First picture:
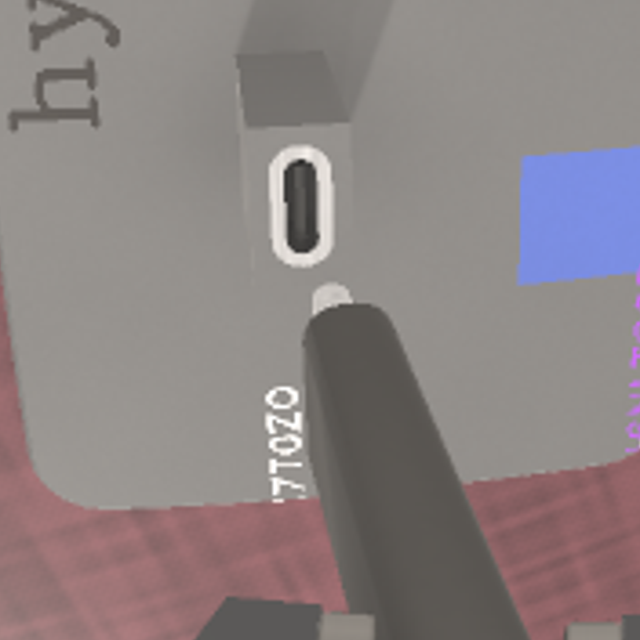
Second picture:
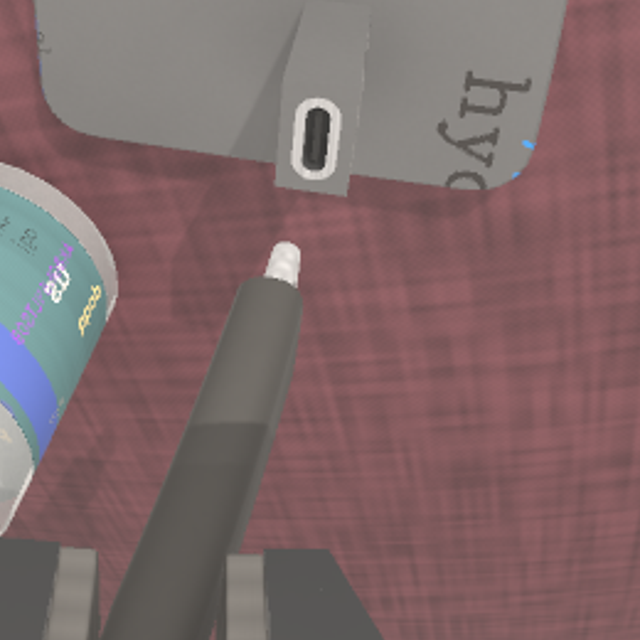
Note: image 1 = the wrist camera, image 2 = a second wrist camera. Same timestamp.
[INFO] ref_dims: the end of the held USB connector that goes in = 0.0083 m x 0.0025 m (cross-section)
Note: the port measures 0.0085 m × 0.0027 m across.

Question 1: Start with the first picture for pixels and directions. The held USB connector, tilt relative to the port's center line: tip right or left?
left
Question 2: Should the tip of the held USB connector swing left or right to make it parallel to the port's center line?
right
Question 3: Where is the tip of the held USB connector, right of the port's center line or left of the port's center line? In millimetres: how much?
0 mm
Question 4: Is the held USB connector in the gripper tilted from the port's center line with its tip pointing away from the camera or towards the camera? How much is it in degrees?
towards, 0.4°
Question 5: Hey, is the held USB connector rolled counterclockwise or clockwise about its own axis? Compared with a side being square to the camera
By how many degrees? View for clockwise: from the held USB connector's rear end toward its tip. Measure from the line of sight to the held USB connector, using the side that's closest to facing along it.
clockwise, 13.4°
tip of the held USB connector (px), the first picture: (332, 337)
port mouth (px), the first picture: (301, 207)
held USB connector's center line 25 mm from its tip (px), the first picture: (409, 571)
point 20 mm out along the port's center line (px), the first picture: (328, 319)
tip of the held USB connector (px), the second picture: (284, 275)
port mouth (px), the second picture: (316, 140)
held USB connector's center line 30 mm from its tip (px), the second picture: (188, 560)
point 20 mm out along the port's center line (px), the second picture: (288, 256)
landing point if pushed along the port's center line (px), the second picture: (316, 140)
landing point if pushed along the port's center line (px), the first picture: (301, 206)
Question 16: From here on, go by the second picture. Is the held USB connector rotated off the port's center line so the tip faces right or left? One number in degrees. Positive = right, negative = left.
+2.1
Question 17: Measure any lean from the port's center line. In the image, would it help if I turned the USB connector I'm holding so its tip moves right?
No
